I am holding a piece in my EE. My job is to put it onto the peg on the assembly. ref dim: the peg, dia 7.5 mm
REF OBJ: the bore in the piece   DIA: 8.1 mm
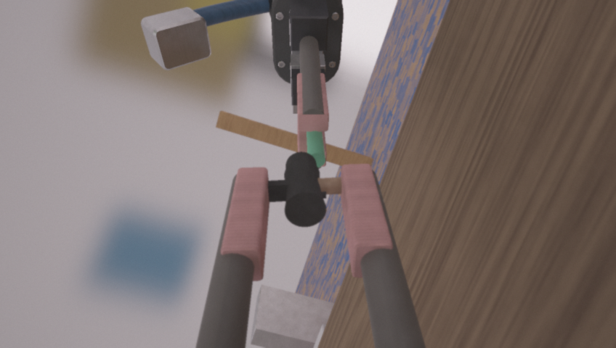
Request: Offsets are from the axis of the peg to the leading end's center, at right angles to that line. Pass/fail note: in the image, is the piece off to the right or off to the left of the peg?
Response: Off to the left
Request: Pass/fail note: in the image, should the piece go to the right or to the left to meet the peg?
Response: To the right
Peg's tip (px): [316, 160]
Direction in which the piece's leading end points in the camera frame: [-0.06, -0.49, 0.87]
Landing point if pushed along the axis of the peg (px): [300, 149]
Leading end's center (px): [301, 165]
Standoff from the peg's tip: 11.9 mm
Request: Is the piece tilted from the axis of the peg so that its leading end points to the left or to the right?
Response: Left
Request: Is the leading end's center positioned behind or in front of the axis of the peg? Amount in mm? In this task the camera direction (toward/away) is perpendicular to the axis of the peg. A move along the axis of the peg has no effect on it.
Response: In front, 6.0 mm
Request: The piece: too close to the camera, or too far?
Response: Too close
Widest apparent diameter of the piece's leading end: 31 px
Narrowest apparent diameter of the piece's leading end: 27 px
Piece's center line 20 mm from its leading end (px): [303, 192]
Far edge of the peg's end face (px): [316, 167]
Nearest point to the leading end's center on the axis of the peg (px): [317, 176]
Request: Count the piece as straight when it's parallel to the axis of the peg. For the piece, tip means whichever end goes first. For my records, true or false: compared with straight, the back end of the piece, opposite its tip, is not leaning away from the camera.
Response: True
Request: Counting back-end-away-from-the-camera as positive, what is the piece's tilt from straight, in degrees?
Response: -7 degrees
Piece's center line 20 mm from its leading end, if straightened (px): [301, 197]
